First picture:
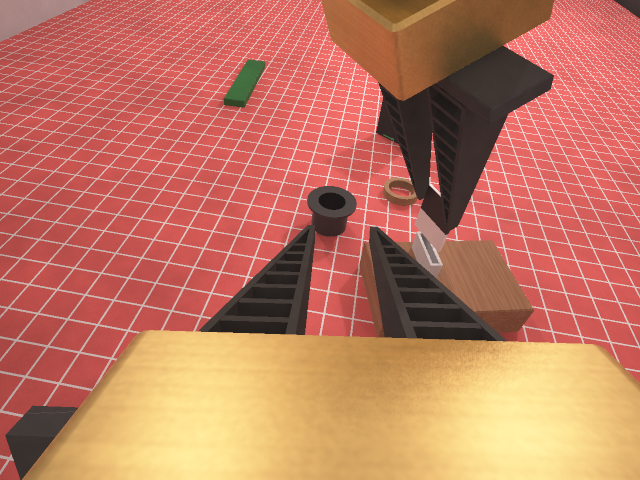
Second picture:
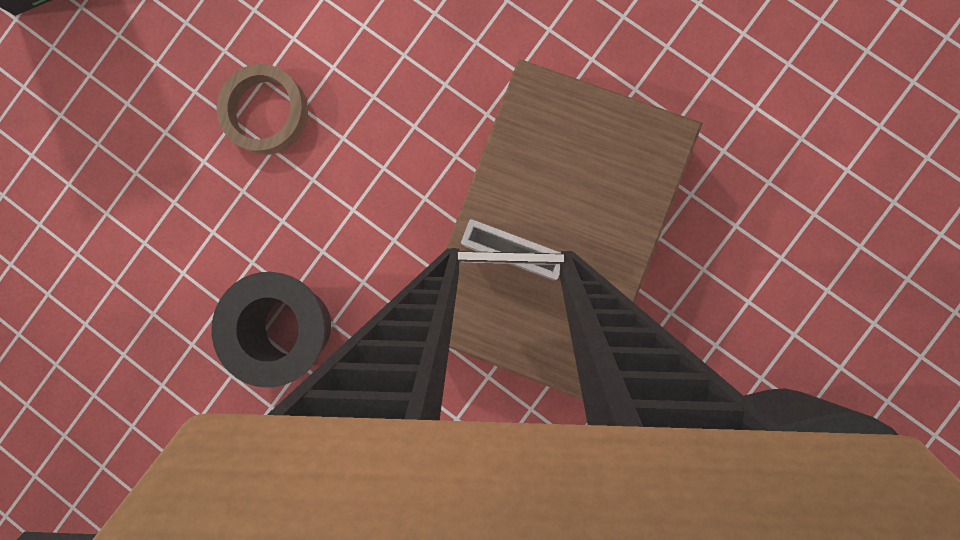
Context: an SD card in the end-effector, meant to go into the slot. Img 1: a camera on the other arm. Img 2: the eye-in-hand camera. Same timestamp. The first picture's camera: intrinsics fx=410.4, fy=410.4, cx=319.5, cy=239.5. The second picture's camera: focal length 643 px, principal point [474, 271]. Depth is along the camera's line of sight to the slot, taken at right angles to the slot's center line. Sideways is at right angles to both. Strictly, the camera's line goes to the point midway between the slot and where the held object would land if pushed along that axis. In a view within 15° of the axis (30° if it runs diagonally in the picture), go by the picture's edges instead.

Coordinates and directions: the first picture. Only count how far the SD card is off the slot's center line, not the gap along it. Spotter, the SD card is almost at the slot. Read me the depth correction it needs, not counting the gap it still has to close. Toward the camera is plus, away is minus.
-1.9 mm
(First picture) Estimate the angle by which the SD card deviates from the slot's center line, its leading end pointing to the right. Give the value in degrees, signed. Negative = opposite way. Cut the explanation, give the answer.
-0.9
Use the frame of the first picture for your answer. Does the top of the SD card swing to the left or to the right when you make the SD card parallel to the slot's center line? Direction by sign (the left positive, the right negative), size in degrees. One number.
0.9
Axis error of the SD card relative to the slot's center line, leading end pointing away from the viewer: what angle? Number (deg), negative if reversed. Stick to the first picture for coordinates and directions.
3.2
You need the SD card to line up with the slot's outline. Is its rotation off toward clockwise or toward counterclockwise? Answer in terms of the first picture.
It's off toward counterclockwise.
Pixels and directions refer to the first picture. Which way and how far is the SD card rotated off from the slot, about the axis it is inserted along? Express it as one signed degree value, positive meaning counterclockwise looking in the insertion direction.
+19.4°
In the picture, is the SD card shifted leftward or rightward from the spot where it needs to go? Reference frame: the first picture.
It's shifted leftward.
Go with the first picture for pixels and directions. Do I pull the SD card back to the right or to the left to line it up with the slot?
right
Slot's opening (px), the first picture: [429, 247]
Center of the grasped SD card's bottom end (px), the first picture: [427, 237]
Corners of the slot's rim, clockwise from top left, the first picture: [420, 233], [426, 233], [439, 263], [432, 263]
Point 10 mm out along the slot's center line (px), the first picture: [433, 236]
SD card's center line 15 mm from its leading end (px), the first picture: [434, 219]
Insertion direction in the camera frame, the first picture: [-0.09, 0.72, 0.69]
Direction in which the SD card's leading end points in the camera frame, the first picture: [-0.08, 0.68, 0.73]
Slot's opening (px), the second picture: [513, 249]
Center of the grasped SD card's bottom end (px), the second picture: [507, 259]
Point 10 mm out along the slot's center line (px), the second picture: [512, 246]
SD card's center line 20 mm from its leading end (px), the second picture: [509, 258]
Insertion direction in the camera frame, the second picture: [0.07, 0.03, 1.00]
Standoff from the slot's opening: 8.7 mm
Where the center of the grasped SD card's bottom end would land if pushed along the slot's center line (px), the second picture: [508, 261]
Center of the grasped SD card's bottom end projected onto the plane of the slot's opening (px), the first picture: [423, 247]
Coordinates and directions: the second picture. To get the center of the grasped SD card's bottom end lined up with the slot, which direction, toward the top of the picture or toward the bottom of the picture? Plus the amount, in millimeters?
Up, 3.5 mm
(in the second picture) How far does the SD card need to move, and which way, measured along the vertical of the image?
3.5 mm toward the top
